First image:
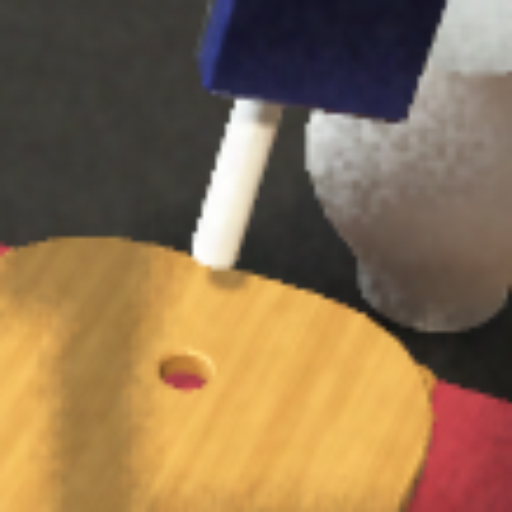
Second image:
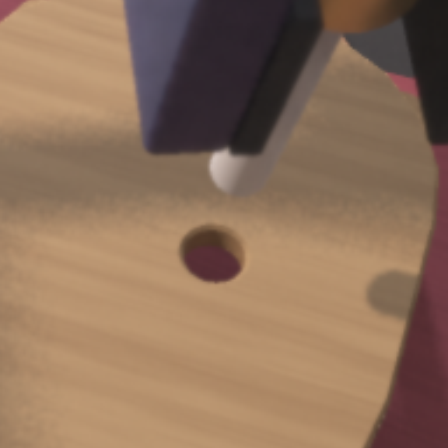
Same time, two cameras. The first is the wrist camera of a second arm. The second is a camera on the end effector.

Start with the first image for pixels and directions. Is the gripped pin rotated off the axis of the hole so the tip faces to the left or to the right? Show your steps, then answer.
Tip at (214,253)
10 mm back along its center line: (237,176)
If it were straight, that would be at (220,178)
The difference has a component of 17.1 px to the right
At about 9.91 px/mm, that's 17.1 / 9.91 = 1.7 mm
Its top leans asin(1.7 / 10) = 10° that way, so its tip points to the left
Final answer: left
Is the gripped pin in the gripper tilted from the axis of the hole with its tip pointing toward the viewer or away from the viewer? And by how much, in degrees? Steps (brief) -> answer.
If it were straight, the gripped pin would be seen about 49° from end-on
It's seen about 53° from end-on
Its top leans 53 - 49 = 4° away from the viewer, so its tip points toward the viewer
Final answer: 4° toward
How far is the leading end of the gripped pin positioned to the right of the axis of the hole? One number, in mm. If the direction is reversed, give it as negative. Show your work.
Tip at (214,253), hole at (185,369)
Gap along the axis ≈ 16.4 mm
Pushed straight in, it lands at (204,369)
Its miss has a component of 18.2 px to the right
Scale that way ≈ 9.34 px/mm
Offset = 18.2 / 9.34 = 1.9 mm
Final answer: 1.9
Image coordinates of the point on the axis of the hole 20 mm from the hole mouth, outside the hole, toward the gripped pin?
(197,227)
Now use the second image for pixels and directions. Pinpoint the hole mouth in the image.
(214,254)
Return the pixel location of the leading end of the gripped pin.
(239,170)
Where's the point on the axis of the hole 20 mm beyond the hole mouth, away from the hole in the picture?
(239,125)
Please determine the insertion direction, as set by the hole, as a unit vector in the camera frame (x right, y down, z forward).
[0.08, 0.57, 0.82]
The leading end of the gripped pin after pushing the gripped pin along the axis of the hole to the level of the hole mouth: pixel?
(218,273)
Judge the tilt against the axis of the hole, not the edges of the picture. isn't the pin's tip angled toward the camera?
no
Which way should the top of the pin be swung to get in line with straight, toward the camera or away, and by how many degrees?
Away from the camera, 9°
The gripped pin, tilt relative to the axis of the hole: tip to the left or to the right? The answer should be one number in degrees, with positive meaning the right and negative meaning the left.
-6
